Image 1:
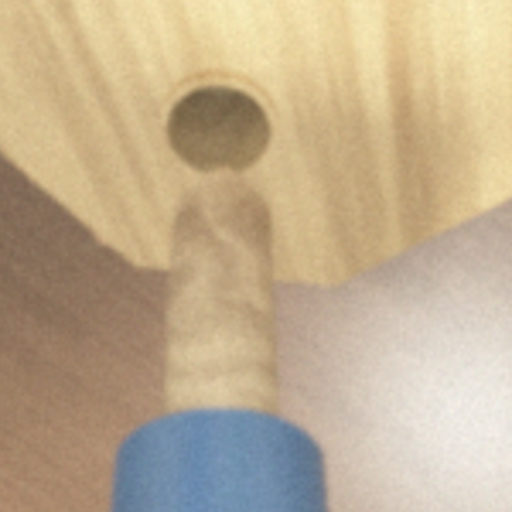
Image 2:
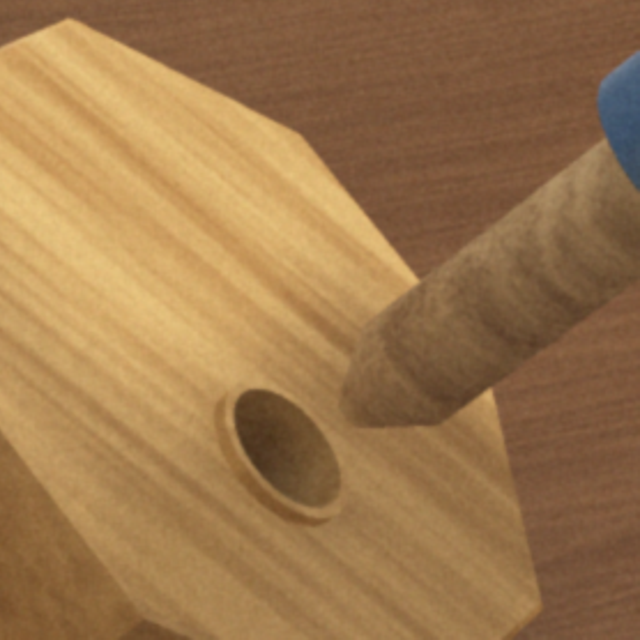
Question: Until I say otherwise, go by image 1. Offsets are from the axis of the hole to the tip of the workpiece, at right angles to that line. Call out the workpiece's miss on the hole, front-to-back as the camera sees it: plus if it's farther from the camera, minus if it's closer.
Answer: +1.6 mm
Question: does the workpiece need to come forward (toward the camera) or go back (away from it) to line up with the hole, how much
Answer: forward, 1.6 mm
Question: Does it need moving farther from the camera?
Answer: No.
